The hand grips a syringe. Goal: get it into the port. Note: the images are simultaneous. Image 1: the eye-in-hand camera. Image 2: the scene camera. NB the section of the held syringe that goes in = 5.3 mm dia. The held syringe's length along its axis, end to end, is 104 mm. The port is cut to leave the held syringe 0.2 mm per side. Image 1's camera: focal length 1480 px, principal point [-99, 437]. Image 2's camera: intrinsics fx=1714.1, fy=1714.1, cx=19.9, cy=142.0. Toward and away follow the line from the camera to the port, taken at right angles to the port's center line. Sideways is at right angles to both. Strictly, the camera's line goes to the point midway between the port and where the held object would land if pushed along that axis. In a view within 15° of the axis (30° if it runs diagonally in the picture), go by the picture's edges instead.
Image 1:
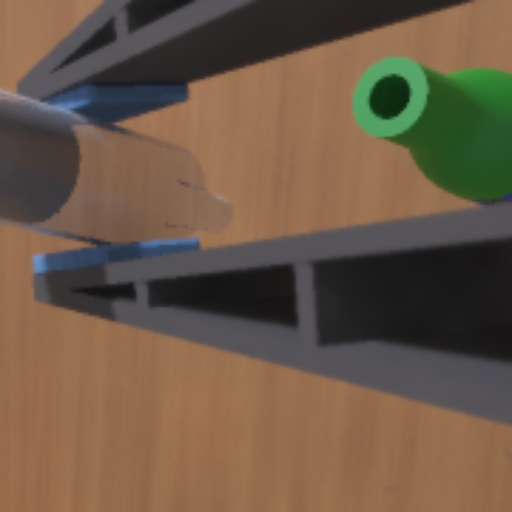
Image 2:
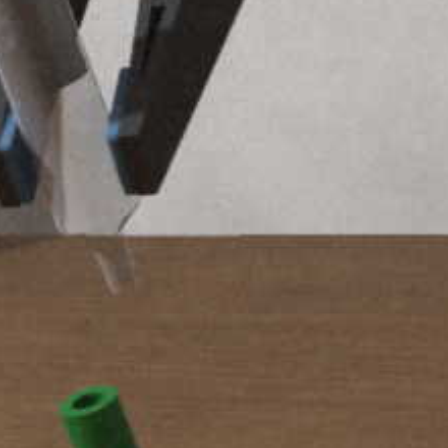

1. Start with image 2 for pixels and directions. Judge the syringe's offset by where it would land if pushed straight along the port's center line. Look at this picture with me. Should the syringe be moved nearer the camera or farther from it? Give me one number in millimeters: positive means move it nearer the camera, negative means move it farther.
-16 mm
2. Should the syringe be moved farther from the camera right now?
Yes
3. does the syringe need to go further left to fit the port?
yes
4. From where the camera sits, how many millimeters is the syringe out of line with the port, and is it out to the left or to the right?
12 mm, to the right
